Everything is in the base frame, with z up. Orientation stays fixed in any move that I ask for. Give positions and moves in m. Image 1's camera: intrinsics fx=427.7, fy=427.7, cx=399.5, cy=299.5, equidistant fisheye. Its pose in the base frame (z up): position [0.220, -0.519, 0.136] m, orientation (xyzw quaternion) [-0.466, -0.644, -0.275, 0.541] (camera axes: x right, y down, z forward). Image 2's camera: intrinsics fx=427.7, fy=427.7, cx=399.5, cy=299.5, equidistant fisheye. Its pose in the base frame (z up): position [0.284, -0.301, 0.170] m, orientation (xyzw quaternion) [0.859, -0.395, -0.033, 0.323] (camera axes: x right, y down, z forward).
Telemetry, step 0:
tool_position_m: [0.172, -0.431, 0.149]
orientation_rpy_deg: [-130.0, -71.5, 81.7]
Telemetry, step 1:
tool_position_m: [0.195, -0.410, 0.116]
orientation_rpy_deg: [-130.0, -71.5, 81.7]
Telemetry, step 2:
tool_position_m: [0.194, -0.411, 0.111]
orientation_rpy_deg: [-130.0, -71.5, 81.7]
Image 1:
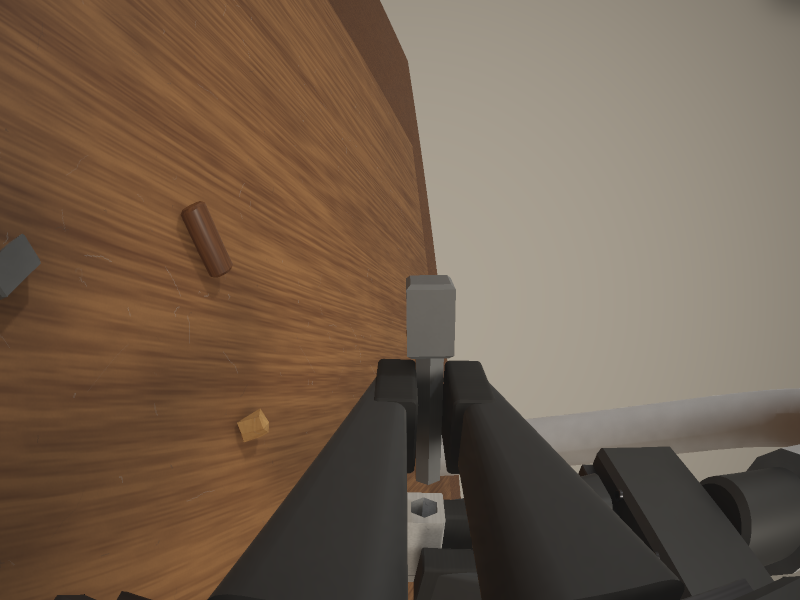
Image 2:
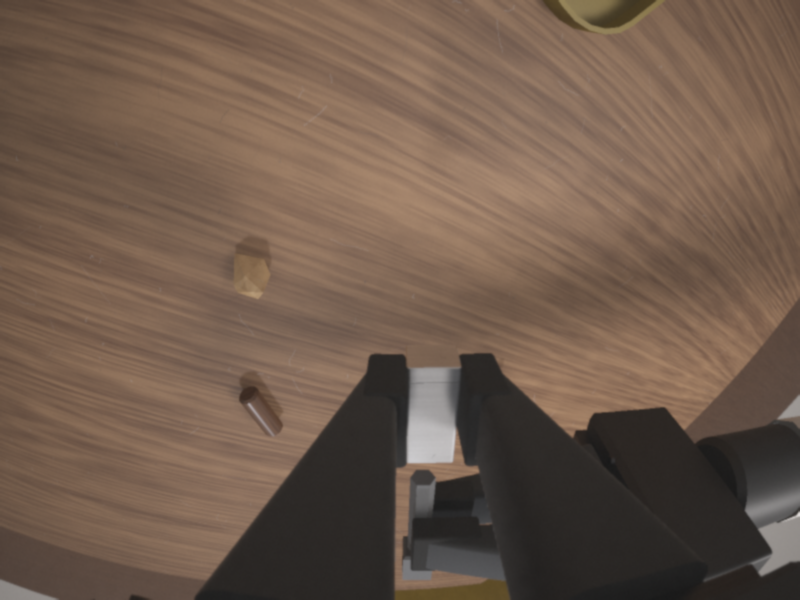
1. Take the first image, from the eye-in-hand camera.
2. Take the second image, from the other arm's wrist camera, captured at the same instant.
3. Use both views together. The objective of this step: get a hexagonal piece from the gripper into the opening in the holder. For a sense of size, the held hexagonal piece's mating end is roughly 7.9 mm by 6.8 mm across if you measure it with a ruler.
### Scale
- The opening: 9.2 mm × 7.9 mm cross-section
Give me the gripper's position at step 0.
[0.172, -0.431, 0.149]

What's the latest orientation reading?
[-130.0, -71.5, 81.7]

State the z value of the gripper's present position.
0.111 m
